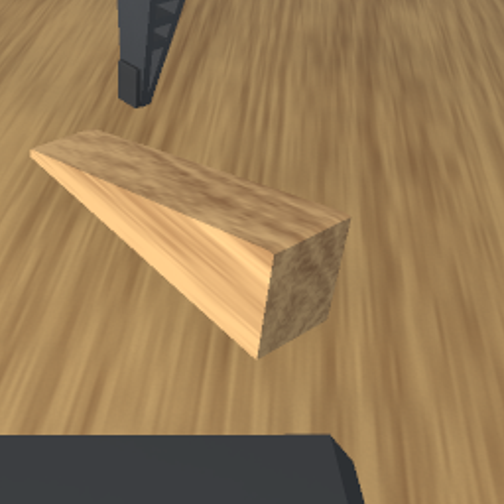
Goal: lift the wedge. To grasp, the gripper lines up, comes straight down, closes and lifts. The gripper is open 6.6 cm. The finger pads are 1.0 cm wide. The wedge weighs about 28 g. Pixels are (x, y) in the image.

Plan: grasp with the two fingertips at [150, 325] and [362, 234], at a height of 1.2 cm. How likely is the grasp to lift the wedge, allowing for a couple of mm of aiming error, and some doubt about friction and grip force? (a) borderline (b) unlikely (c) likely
c
